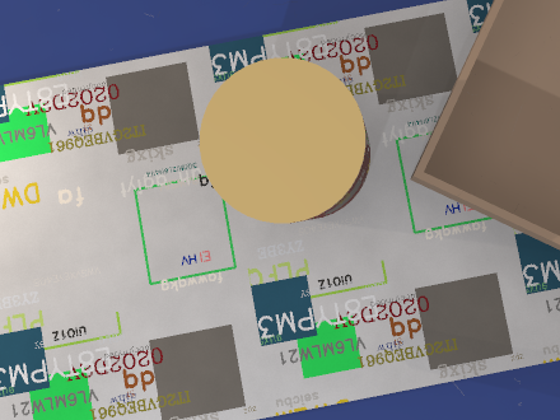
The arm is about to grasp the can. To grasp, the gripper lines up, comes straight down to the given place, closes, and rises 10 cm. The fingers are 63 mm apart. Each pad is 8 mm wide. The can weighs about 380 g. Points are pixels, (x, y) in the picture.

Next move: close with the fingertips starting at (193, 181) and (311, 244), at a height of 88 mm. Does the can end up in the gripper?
No.
